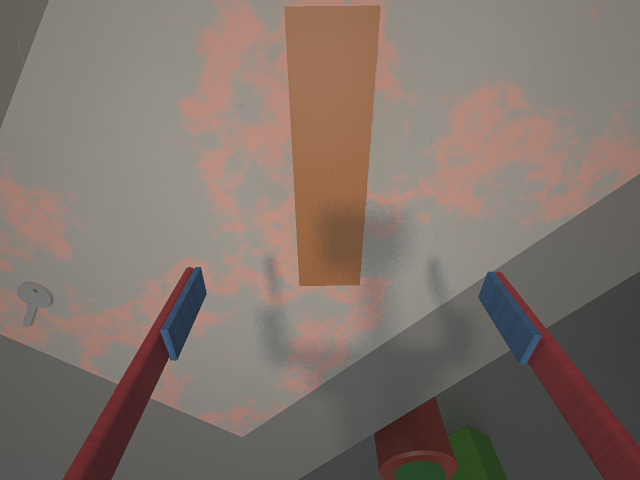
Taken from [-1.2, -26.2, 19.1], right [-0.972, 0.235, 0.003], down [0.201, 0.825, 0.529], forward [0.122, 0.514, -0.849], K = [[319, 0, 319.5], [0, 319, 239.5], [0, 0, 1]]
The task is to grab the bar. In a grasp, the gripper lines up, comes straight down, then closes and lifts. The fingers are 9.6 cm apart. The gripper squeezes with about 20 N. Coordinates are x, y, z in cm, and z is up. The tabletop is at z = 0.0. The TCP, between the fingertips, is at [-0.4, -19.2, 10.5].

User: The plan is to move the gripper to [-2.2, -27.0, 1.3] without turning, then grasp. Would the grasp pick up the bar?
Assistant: Yes.

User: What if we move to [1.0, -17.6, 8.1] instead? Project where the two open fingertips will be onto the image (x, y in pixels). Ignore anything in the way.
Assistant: [205, 279] and [424, 283]

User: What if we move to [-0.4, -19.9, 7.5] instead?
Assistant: [218, 220] and [451, 224]
